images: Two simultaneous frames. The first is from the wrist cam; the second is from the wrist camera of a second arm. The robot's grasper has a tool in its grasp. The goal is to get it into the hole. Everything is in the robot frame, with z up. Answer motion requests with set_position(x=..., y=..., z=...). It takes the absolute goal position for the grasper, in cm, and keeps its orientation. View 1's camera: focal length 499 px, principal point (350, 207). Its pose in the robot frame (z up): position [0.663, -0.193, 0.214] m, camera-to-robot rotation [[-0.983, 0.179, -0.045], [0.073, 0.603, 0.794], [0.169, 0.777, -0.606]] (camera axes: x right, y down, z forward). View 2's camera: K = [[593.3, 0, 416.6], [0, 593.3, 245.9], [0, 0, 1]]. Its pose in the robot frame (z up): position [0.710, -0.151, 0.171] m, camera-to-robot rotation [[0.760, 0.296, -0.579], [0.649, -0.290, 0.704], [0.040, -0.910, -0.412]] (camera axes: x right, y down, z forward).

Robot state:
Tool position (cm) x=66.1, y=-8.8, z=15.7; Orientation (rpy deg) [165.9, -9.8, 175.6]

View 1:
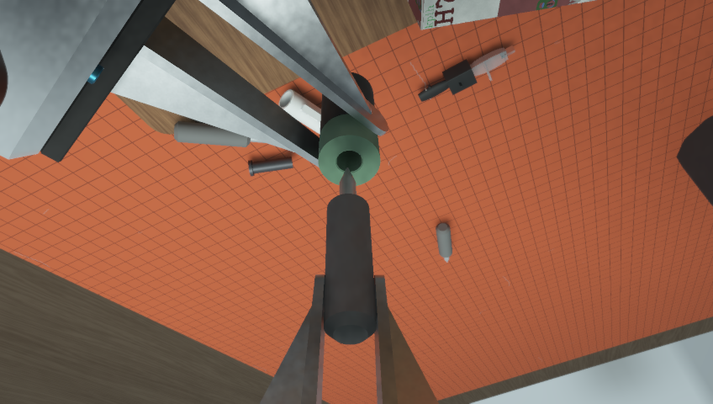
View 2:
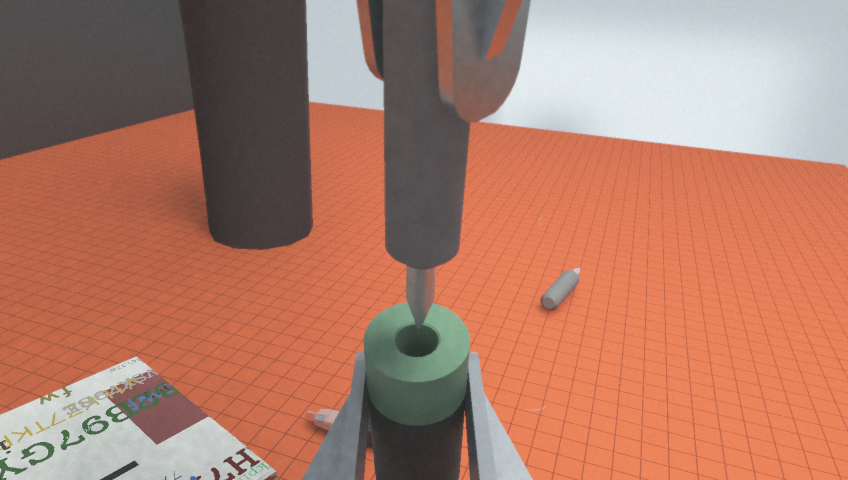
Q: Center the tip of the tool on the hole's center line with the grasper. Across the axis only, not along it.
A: set_position(x=66.0, y=-8.8, z=15.7)
